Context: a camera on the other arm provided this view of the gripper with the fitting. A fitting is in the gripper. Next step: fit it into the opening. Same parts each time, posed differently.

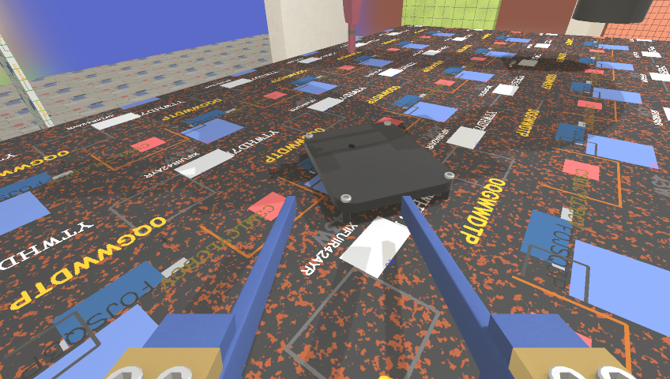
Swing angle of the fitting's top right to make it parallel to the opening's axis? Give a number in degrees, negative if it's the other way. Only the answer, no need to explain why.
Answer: 0

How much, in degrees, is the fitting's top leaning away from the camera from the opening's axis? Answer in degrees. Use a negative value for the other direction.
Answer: 0

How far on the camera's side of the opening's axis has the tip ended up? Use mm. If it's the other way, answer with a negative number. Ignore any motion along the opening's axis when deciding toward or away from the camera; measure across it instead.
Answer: 0.0

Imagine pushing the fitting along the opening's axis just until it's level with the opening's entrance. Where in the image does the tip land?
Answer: (351, 146)

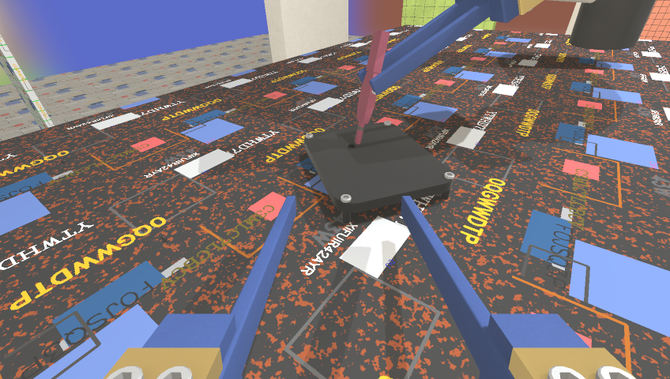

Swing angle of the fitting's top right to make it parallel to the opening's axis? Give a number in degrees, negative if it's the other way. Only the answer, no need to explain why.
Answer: -12

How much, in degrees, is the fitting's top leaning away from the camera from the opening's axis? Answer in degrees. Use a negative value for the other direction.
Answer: 15

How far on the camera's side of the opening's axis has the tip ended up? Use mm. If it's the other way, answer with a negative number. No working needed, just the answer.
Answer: -1.8

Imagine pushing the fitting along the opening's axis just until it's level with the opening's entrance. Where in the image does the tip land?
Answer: (357, 144)

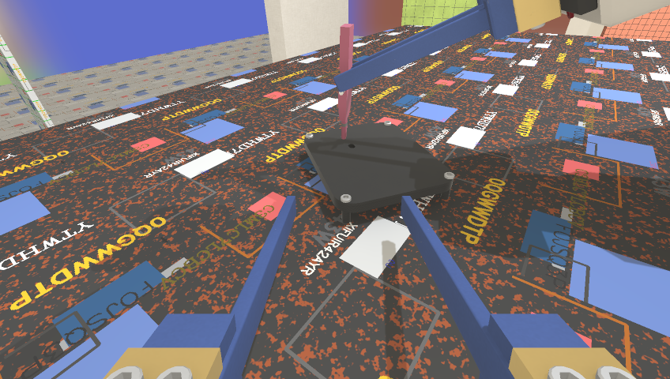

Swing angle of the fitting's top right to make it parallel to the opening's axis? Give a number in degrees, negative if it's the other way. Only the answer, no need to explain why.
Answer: -2

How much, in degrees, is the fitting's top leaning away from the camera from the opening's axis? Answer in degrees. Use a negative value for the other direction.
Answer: -2

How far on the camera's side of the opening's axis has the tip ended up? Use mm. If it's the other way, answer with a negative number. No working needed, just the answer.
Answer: -6.3

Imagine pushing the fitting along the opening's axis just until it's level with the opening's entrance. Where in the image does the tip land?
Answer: (343, 142)

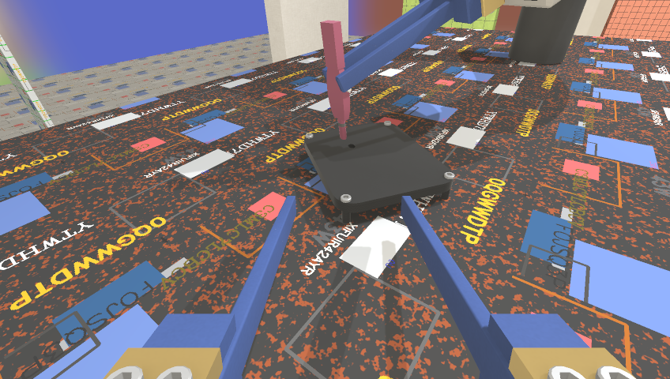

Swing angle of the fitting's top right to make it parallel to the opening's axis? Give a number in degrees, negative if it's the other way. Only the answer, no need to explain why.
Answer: 5

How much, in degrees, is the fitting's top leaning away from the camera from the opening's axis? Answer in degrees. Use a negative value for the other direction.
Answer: -2

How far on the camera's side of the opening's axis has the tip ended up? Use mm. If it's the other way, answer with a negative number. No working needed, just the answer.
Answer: 1.6

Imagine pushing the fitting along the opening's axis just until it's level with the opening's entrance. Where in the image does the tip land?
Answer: (343, 147)

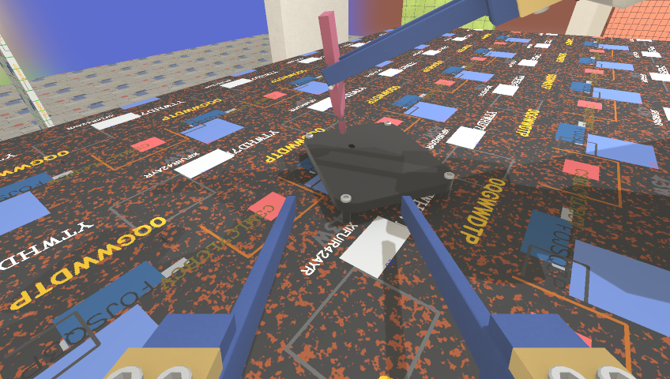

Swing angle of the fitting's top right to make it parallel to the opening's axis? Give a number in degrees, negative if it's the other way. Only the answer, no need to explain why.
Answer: 6

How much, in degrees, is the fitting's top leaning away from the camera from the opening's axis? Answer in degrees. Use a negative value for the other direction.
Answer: -5

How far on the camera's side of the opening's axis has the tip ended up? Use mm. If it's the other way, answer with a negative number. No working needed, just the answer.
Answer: 2.1

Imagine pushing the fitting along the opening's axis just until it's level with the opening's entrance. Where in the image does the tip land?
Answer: (343, 147)

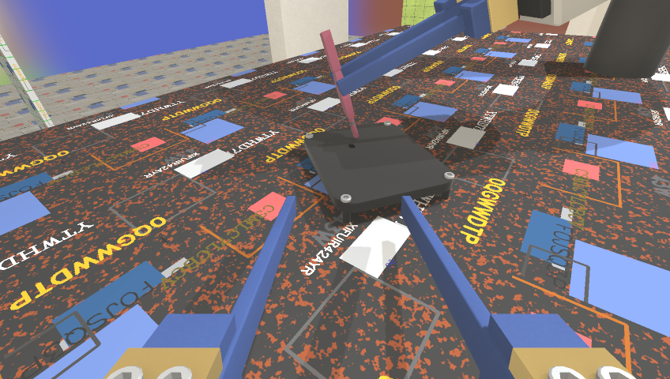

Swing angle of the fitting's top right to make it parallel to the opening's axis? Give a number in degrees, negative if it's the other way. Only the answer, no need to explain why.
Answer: 17

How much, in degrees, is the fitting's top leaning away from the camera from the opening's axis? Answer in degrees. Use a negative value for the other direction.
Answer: 10

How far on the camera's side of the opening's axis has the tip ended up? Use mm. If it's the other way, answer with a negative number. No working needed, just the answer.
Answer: -11.2

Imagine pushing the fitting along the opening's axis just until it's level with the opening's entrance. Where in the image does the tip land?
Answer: (356, 139)

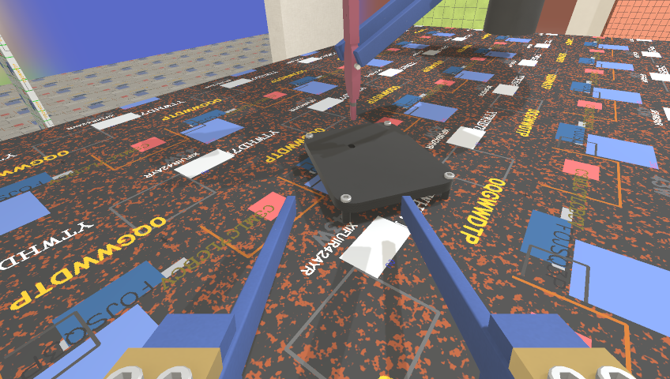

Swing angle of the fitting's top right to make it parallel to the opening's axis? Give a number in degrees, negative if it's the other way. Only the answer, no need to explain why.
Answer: 2

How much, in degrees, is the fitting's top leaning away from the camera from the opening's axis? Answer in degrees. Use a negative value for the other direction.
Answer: -2

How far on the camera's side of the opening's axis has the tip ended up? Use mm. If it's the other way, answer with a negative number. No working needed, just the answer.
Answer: -1.9

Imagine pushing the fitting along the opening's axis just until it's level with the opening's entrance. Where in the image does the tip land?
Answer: (353, 144)

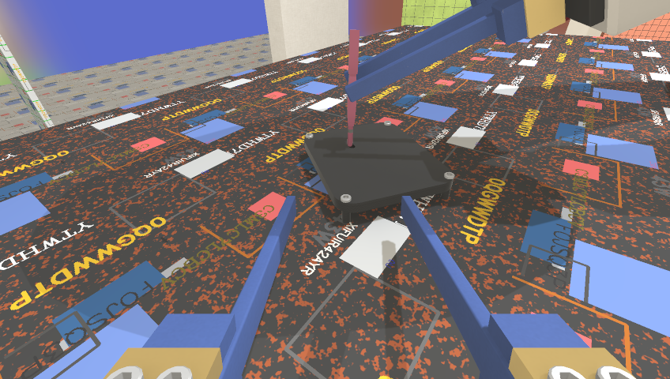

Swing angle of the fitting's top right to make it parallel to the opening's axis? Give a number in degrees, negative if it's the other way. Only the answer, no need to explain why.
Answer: -2

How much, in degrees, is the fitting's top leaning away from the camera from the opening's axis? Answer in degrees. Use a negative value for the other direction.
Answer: 7

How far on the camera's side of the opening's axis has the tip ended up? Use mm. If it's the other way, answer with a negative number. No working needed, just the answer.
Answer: 0.6

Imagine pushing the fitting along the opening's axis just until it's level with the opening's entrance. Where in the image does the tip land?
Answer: (349, 146)
